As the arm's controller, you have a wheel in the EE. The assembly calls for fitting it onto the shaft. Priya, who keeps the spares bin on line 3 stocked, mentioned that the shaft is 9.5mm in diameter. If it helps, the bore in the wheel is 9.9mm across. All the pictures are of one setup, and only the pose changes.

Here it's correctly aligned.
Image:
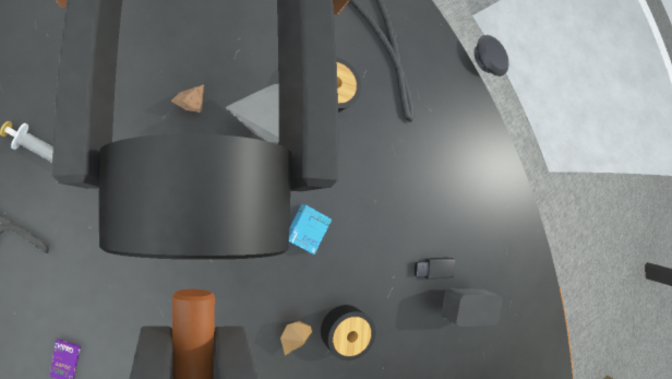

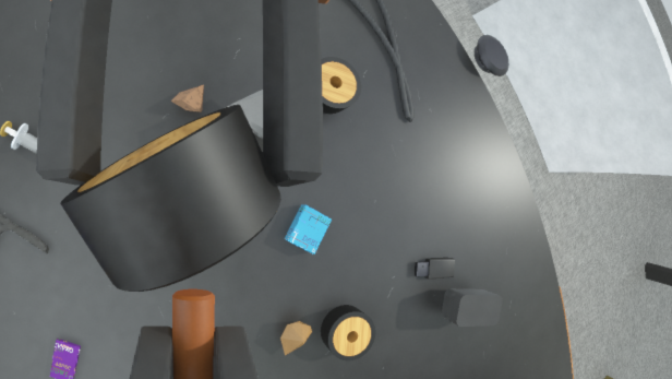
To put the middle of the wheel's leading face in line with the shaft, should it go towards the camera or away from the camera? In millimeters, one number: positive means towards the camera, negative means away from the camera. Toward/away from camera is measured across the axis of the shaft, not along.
0

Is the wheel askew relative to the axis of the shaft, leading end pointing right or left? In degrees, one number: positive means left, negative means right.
-28
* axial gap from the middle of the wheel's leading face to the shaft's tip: 13 mm

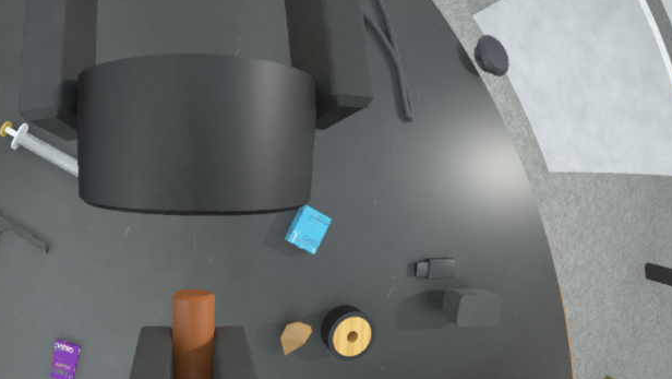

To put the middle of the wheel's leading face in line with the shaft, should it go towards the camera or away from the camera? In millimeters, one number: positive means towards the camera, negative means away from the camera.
-14

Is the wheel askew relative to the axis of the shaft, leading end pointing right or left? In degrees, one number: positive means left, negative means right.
0
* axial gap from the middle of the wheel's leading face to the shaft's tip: 21 mm

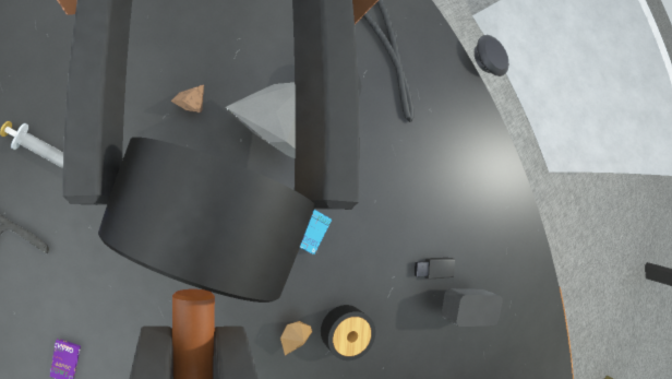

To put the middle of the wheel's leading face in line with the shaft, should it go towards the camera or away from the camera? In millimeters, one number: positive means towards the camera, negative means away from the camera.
-2

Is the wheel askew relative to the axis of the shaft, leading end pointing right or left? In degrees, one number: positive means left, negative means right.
19
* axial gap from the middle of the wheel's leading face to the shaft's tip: 7 mm

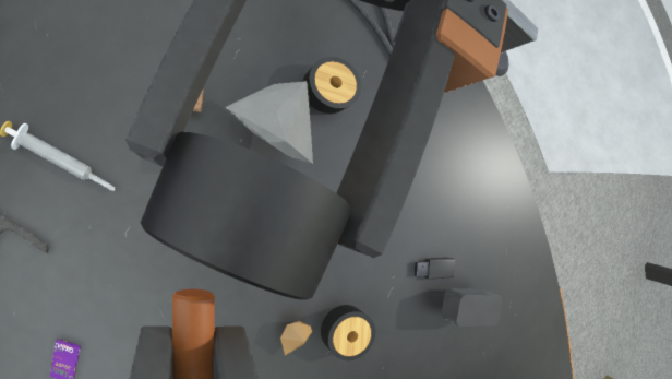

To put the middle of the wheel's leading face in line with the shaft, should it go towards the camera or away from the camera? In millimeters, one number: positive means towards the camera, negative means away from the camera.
0

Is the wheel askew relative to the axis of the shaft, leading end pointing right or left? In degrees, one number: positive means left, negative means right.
22
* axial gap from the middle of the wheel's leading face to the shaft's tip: 8 mm

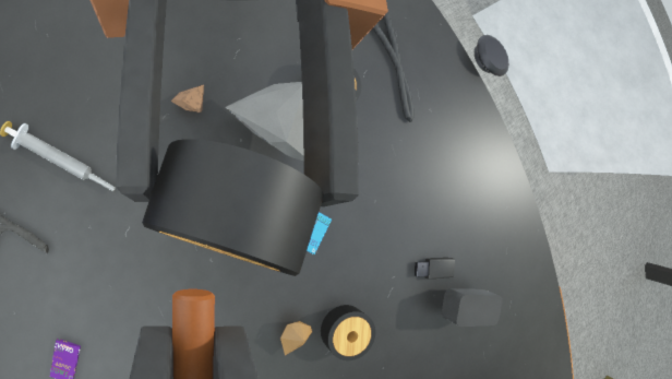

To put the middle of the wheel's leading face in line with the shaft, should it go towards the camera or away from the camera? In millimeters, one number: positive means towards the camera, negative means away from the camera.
12

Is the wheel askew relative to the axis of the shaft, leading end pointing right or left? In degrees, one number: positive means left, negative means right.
17
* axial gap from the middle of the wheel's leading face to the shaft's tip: 8 mm

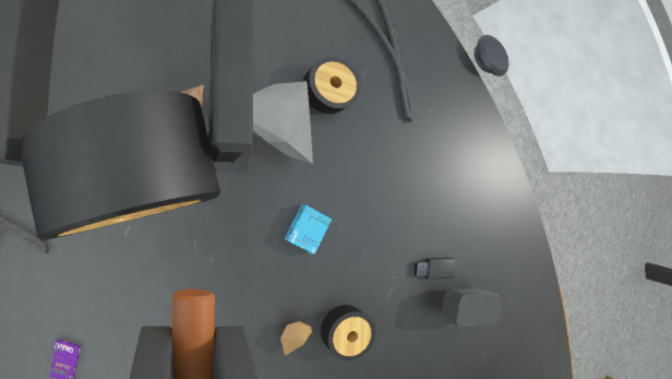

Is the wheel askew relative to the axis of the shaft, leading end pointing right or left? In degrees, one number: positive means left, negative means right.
-13
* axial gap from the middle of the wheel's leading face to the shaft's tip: 17 mm

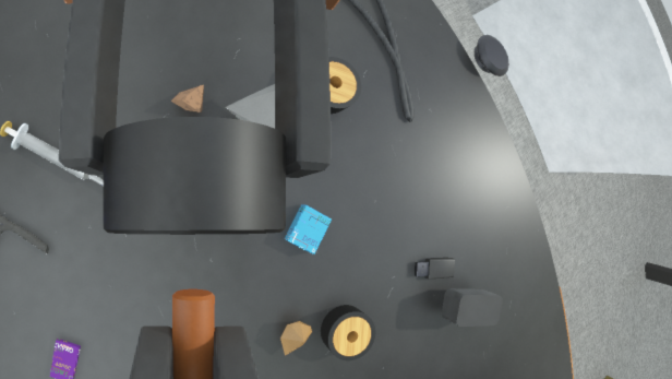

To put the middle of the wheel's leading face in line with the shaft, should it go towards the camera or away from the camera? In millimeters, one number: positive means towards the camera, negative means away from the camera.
4

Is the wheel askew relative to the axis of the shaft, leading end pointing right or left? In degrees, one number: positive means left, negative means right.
-1
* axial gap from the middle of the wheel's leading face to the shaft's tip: 14 mm
